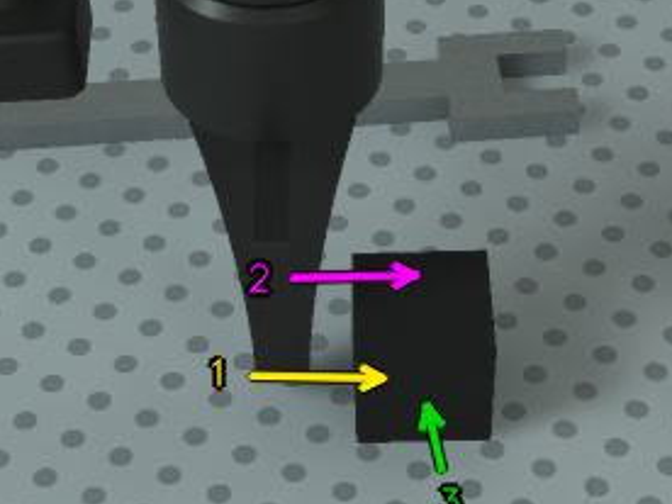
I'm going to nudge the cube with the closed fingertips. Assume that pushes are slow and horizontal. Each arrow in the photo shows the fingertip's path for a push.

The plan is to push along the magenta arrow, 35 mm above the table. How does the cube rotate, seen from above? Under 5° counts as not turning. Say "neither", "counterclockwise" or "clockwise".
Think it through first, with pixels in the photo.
The push goes from [293, 278] to [415, 275].
In the photo, it goes mostly right.
The center of mass is at [421, 346]. Projected to the push's height, it's at [422, 316].
The push's line passes above the center of mass.
Pushing right, above the center of mass, turns it clockwise.
Answer: clockwise
